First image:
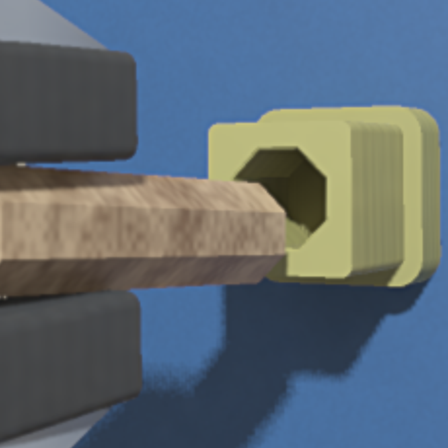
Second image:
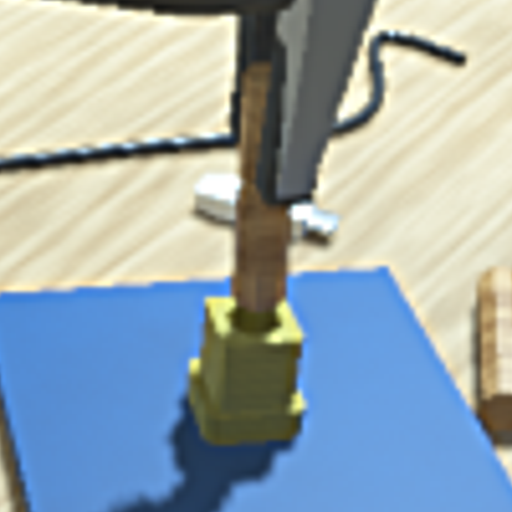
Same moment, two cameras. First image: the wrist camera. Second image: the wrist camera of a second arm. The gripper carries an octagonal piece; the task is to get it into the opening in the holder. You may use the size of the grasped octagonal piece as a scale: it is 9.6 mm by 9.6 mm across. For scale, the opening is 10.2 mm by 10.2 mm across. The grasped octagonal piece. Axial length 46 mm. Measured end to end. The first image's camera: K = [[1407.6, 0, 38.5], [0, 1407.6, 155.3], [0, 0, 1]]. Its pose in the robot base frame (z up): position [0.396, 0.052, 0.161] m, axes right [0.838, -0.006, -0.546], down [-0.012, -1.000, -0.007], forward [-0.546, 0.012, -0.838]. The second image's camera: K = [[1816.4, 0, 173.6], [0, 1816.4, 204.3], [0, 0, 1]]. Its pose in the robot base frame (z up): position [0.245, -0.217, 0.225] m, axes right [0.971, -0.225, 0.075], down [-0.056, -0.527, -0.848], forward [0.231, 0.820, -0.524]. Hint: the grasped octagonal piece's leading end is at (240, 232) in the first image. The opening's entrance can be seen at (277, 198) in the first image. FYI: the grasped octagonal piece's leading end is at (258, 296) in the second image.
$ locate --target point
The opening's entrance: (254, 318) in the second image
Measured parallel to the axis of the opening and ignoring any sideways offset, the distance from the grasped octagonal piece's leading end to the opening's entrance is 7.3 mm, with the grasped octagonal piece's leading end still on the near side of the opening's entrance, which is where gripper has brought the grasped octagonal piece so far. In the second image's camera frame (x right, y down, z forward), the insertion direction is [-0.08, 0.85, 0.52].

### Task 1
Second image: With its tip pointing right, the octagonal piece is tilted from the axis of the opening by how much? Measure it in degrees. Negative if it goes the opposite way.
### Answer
+3

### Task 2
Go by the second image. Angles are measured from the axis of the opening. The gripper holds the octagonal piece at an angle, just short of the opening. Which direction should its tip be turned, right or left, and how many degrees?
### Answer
Left, 3 degrees

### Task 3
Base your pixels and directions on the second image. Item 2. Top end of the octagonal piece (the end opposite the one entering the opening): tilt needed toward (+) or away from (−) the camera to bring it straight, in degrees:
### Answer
2°

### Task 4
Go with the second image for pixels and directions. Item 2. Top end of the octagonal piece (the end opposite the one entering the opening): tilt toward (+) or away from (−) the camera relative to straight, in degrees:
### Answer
-2°

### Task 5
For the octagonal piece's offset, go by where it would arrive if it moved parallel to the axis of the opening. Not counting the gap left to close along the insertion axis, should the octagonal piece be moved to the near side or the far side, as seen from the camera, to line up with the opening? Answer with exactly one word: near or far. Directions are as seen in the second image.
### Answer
far

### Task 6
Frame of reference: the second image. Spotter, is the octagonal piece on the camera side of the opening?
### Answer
Yes
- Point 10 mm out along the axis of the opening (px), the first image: (235, 200)
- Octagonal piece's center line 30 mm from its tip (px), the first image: (69, 230)
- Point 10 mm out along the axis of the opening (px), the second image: (259, 274)
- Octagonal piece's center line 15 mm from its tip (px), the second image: (263, 227)
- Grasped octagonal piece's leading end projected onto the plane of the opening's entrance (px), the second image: (254, 328)
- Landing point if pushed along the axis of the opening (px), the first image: (270, 229)

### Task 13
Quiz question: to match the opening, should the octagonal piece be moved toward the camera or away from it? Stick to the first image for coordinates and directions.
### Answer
Toward it

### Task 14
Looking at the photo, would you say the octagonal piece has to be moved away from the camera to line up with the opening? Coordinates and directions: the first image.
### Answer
No

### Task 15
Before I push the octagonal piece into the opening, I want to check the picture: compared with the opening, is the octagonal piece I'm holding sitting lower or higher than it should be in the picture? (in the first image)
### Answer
lower
